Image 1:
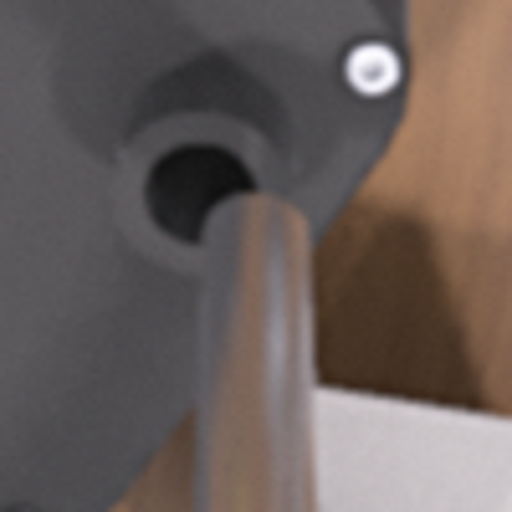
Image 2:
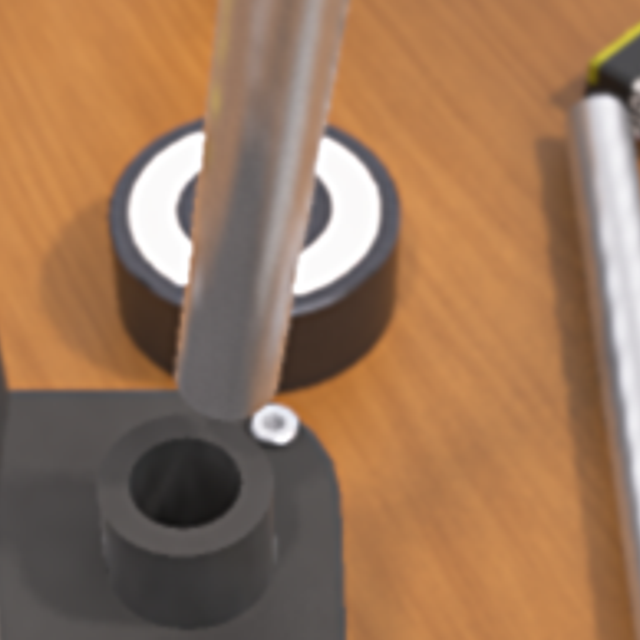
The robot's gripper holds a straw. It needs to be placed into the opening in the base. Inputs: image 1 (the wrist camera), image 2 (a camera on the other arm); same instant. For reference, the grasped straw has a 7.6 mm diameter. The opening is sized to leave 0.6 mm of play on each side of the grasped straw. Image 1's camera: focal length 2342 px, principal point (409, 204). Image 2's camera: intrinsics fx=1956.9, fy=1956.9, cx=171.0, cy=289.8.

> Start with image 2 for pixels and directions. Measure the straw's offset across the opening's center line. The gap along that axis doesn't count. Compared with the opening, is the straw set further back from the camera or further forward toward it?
Further back
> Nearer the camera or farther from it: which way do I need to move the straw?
Nearer the camera.
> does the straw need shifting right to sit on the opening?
no
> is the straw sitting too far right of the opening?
yes
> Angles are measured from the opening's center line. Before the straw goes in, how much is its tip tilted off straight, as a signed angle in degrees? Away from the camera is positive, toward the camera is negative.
+5°
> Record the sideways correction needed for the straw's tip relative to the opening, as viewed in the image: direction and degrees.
Right, 6°
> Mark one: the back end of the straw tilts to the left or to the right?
right
